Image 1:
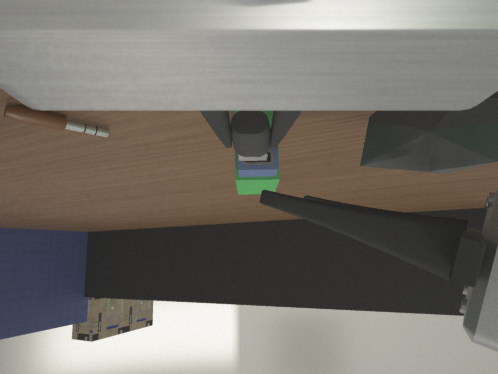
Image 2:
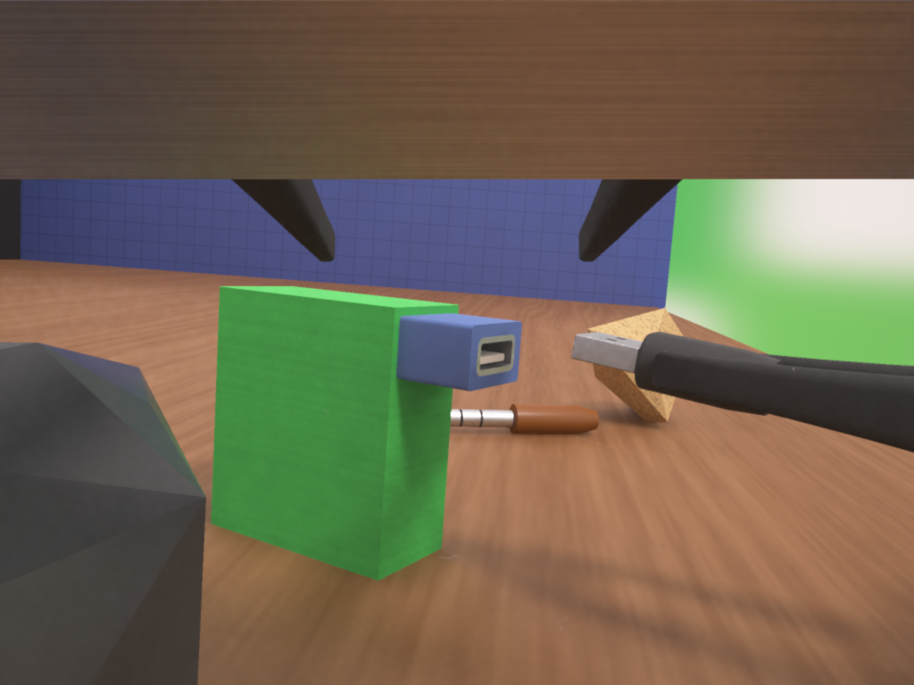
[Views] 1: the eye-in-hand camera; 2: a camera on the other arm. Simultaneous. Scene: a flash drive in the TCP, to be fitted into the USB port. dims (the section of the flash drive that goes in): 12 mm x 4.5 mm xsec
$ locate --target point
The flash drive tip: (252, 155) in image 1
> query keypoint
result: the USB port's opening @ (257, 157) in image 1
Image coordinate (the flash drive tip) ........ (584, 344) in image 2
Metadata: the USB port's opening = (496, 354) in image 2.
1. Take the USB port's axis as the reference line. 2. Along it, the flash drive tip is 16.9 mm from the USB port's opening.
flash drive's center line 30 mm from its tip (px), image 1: (250, 126)
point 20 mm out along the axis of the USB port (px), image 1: (258, 145)
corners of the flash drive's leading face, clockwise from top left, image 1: (239, 151), (266, 150), (266, 160), (239, 160)
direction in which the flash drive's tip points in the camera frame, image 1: [0.04, 0.28, 0.96]
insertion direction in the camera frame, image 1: [0.00, 0.18, 0.98]
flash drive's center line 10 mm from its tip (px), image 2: (636, 356)
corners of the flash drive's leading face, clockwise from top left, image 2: (575, 334), (597, 331), (593, 354), (570, 358)
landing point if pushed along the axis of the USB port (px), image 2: (504, 334)
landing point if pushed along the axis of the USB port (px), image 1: (252, 165)
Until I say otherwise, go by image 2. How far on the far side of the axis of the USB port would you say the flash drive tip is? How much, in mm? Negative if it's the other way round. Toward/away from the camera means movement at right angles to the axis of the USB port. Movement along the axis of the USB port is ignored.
2.1
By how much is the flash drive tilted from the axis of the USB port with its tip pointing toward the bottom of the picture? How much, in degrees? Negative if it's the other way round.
-5
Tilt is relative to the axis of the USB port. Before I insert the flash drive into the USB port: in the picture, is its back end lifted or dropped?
Dropped
